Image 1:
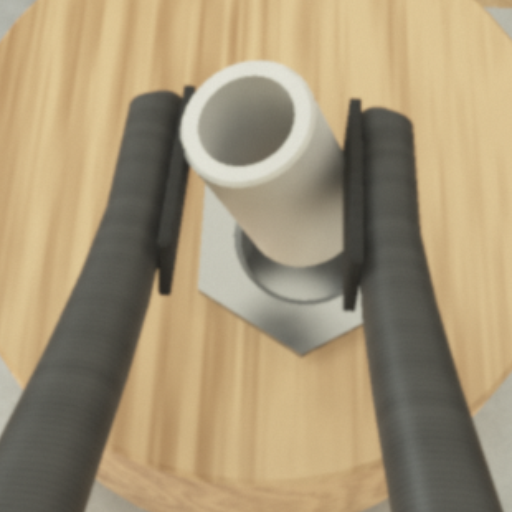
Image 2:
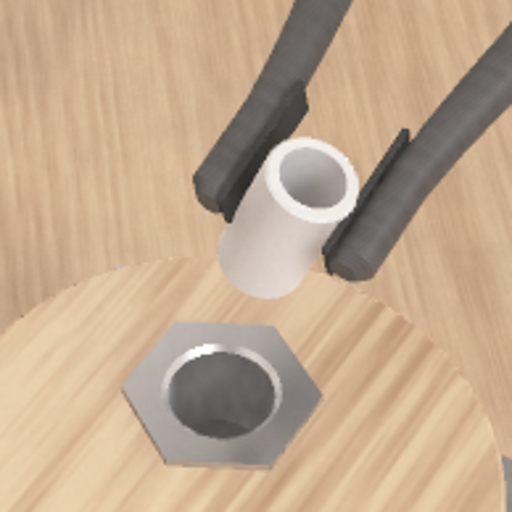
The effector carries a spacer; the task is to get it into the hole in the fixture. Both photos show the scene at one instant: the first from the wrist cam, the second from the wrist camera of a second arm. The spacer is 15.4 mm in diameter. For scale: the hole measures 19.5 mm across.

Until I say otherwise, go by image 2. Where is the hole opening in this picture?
[221, 390]

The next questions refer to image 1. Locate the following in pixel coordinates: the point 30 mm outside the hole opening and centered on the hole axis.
[318, 151]

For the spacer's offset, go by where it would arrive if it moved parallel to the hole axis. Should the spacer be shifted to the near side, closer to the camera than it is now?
No

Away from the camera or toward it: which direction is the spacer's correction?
Away from the camera.

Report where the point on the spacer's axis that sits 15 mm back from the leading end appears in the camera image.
[271, 158]

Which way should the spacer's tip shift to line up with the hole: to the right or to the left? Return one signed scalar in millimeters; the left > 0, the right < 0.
0

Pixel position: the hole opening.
[303, 237]

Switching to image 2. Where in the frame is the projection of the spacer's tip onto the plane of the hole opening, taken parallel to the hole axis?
[252, 365]

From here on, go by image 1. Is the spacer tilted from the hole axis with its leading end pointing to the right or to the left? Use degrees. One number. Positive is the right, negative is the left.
18

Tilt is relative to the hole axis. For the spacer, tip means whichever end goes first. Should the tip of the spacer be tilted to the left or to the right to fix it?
The tip should be tilted to the left.

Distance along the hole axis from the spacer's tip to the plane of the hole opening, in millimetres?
30 mm

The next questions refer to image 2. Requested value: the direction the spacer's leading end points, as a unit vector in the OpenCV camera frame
[-0.23, 0.40, 0.89]

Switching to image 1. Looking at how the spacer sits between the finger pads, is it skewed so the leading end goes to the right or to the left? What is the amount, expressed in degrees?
19° right

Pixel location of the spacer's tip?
[304, 208]

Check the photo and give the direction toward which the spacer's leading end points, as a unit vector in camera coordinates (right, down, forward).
[0.32, 0.50, 0.81]

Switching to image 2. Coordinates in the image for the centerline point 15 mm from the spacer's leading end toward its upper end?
[291, 211]

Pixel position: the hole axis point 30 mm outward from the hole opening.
[227, 282]

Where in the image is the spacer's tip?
[260, 258]

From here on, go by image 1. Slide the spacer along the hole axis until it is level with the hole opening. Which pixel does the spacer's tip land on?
[292, 285]

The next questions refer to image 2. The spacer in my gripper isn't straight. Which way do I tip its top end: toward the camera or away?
Away from the camera.
